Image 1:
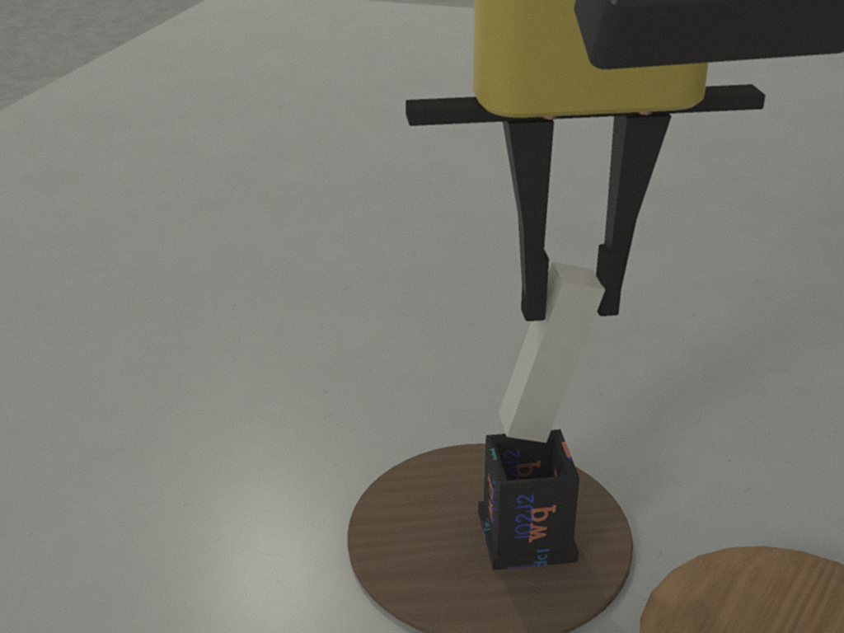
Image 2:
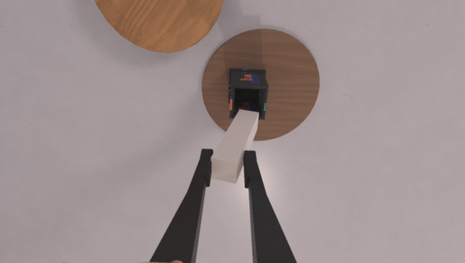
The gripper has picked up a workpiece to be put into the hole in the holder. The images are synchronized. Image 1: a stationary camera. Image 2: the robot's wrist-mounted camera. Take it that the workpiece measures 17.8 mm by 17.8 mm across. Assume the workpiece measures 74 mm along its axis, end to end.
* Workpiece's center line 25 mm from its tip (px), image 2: (241, 133)
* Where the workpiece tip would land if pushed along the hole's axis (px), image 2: (248, 117)
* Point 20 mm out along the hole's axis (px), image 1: (533, 417)
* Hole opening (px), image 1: (531, 455)
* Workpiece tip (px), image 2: (248, 119)
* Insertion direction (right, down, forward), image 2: [0.01, -0.50, 0.87]
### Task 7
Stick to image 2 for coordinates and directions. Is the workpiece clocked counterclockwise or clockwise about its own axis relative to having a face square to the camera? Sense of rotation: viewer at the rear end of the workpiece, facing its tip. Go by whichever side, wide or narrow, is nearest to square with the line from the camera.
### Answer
Counterclockwise
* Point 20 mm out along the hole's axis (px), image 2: (249, 112)
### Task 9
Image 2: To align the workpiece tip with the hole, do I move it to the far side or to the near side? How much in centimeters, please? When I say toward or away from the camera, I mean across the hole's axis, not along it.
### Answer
1.5 cm to the near side
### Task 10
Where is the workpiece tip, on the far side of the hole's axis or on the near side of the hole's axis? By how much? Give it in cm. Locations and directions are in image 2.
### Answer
1.5 cm to the far side
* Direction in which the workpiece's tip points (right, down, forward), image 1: [-0.26, 0.86, 0.44]
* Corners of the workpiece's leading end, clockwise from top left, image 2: (239, 109), (258, 112), (257, 129), (238, 126)
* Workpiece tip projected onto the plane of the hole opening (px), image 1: (521, 434)
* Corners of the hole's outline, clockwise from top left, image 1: (495, 439), (554, 434), (568, 472), (507, 477)
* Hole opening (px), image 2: (248, 102)
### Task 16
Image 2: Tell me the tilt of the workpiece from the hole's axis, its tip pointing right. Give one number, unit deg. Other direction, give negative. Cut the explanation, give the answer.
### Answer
16
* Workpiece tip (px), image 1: (522, 427)
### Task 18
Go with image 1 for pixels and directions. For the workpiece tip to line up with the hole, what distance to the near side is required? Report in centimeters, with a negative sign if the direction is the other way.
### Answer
1.4
